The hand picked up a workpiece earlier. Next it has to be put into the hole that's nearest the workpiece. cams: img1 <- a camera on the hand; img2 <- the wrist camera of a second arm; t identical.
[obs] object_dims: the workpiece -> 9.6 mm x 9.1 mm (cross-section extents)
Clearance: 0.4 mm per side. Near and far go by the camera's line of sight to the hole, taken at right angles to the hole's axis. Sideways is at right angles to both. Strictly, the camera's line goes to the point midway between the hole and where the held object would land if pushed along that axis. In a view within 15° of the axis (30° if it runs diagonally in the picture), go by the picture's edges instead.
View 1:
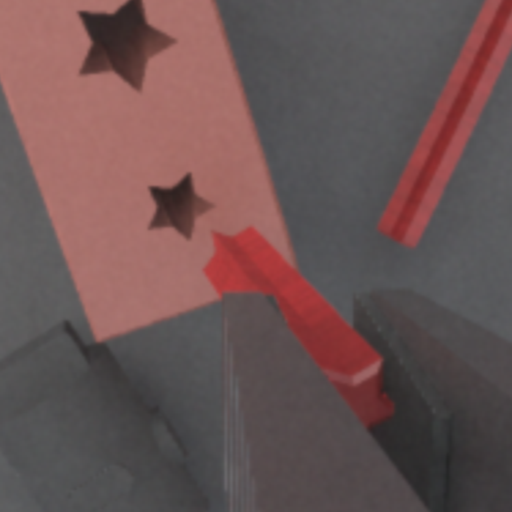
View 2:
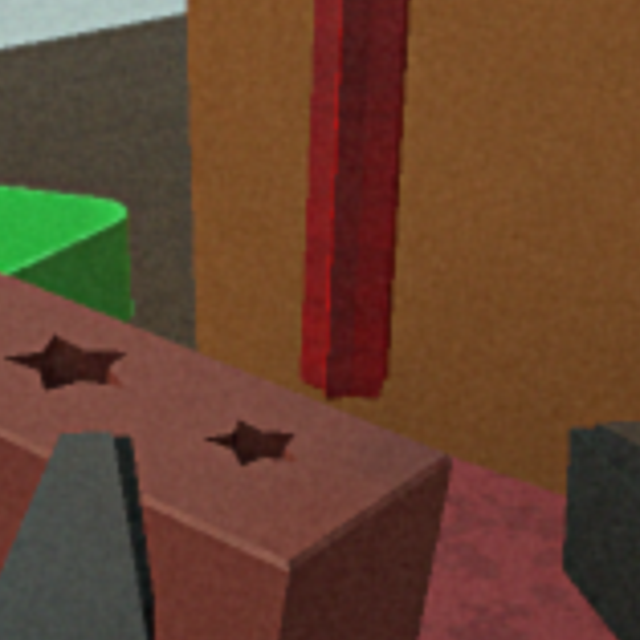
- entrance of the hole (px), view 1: (178, 207)
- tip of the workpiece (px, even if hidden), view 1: (233, 254)
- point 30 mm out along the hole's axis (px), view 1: (207, 275)
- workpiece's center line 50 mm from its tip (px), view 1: (301, 339)
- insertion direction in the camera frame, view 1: [-0.09, -0.35, 0.93]
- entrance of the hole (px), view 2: (256, 443)
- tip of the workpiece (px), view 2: (346, 389)
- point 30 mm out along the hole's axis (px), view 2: (291, 183)
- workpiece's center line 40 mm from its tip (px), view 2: (365, 9)
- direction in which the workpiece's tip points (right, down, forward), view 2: [0.00, 0.93, 0.37]
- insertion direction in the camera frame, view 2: [-0.08, 0.88, 0.47]
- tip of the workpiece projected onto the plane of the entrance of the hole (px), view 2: (336, 451)
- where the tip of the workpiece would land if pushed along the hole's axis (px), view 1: (225, 238)
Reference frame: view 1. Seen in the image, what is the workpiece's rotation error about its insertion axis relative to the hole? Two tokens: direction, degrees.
clockwise 13
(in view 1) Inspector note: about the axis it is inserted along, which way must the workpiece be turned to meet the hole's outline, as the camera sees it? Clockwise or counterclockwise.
counterclockwise
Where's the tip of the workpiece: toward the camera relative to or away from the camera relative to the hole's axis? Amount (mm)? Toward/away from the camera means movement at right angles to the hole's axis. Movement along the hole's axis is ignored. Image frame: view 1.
away, 8 mm
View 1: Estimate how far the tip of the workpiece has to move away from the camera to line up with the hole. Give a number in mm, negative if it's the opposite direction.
-8
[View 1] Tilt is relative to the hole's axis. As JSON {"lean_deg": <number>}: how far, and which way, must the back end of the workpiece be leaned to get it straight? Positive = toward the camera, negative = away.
{"lean_deg": -7}
